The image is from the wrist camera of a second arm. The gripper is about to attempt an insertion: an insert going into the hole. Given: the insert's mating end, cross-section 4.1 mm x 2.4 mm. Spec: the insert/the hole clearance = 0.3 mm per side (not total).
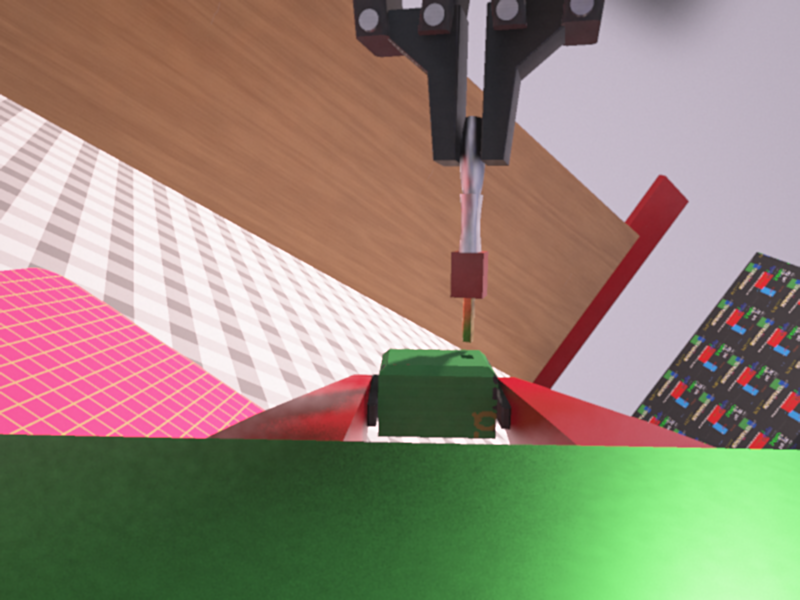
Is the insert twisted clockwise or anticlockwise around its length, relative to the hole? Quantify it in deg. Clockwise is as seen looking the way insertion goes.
Can't tell exactly from this view: somewhere between 25.0 degrees clockwise and 3.0 degrees anticlockwise. A closer look or another angle would help.
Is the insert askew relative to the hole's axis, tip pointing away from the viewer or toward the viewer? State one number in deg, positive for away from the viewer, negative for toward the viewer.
0.2
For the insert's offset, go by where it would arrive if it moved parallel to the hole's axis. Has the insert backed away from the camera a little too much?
Yes
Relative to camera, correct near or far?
Near
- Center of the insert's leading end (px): [467, 341]
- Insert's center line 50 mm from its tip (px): [473, 132]
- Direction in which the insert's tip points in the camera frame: [-0.01, 0.99, 0.13]
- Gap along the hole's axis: 2.4 mm
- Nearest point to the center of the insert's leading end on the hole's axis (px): [467, 346]
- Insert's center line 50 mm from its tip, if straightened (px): [474, 133]
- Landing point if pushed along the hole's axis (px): [467, 350]
